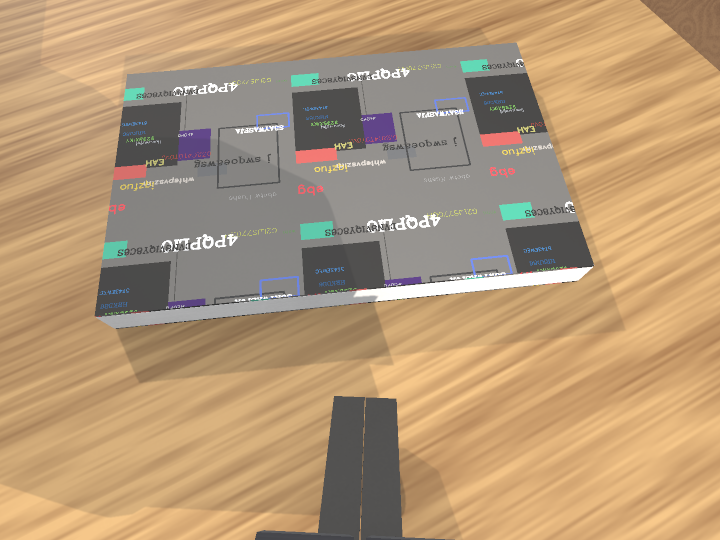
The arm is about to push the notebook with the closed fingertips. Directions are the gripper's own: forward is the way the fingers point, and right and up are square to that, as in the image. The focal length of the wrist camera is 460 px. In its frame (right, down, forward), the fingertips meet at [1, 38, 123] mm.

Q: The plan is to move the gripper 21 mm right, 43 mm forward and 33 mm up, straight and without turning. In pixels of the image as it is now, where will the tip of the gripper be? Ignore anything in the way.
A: [438, 234]

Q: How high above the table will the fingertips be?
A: 9 mm

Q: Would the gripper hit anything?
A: Yes.
